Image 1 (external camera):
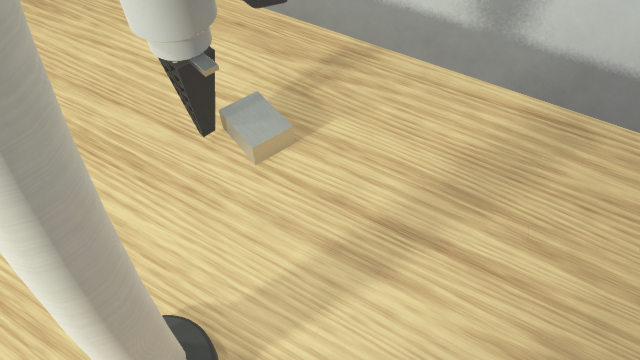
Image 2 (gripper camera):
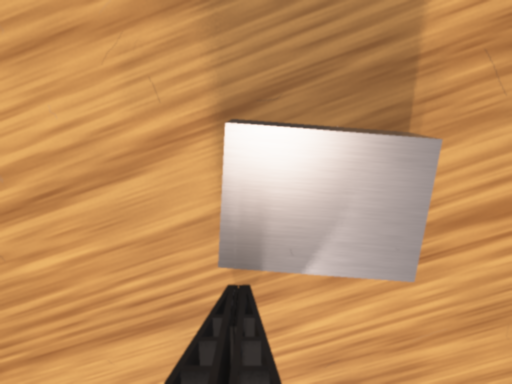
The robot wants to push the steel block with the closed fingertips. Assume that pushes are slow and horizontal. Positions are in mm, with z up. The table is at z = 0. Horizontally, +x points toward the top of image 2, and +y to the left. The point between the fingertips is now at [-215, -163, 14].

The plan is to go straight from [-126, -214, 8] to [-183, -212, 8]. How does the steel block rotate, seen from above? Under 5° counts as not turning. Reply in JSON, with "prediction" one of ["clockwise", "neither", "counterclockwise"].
{"prediction": "clockwise"}
